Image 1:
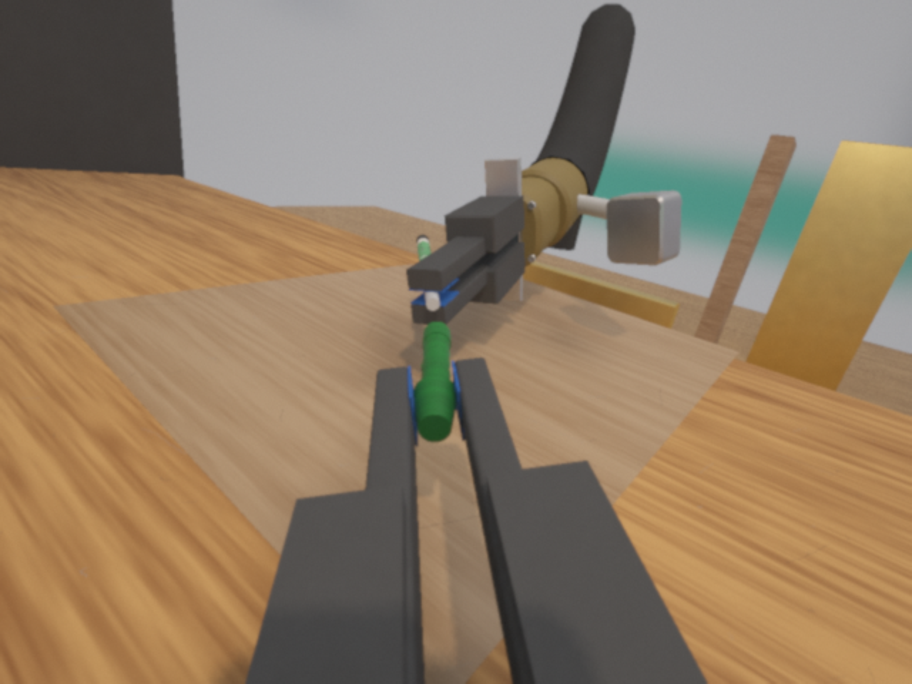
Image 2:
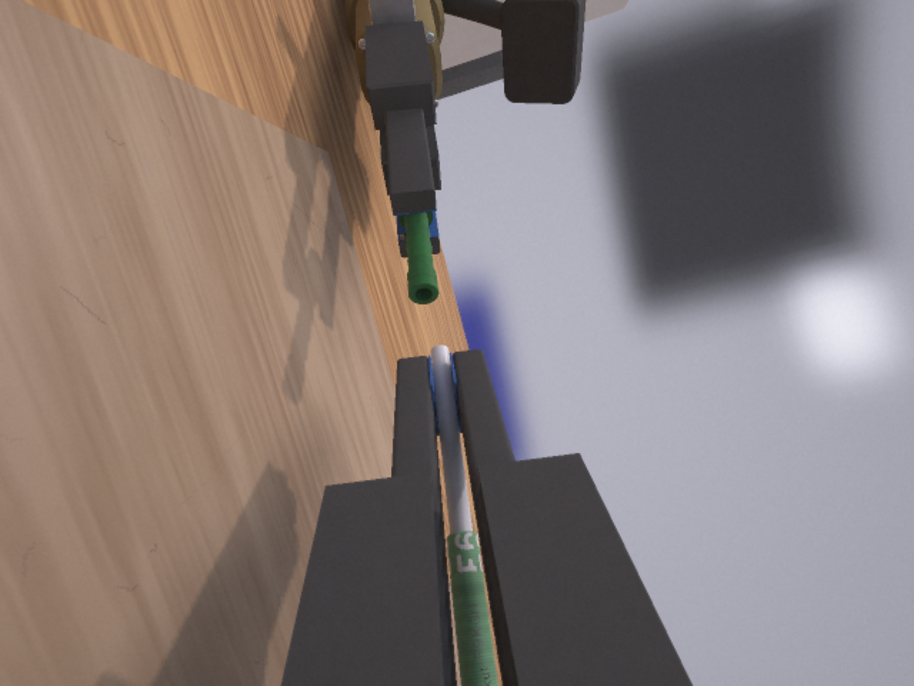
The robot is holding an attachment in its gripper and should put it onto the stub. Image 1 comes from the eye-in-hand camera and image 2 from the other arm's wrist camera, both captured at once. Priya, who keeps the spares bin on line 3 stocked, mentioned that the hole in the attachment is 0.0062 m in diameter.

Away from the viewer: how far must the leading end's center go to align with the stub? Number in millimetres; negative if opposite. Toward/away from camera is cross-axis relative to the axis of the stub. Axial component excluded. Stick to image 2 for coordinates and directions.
0
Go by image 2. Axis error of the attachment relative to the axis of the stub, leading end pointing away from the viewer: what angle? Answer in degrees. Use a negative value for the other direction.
-4
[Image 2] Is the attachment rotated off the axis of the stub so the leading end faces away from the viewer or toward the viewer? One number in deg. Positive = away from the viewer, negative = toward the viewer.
-4
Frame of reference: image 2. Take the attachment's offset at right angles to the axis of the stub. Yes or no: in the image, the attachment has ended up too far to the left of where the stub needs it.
Yes
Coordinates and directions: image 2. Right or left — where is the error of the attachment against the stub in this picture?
Left
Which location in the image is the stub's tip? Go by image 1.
[433, 304]
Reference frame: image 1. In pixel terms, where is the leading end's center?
[436, 334]
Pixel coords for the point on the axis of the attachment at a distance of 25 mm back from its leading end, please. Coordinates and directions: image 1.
[436, 365]
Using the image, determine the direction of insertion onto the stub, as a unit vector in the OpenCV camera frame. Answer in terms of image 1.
[-0.10, -0.43, 0.90]
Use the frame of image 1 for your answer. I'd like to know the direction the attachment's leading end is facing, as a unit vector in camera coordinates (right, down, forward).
[-0.03, -0.44, 0.90]
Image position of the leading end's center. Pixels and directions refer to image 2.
[423, 294]
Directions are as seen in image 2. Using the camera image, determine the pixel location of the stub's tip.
[439, 350]
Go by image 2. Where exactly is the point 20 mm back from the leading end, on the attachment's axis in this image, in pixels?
[419, 256]
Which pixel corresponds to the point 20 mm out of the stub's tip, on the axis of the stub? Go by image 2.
[433, 301]
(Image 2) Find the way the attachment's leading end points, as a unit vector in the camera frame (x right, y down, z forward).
[0.11, 0.77, -0.62]
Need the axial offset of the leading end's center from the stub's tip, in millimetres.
24
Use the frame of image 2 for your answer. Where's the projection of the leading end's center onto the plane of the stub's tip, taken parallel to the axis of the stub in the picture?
[429, 351]
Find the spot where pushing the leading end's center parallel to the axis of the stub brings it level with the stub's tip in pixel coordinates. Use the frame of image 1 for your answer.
[433, 311]
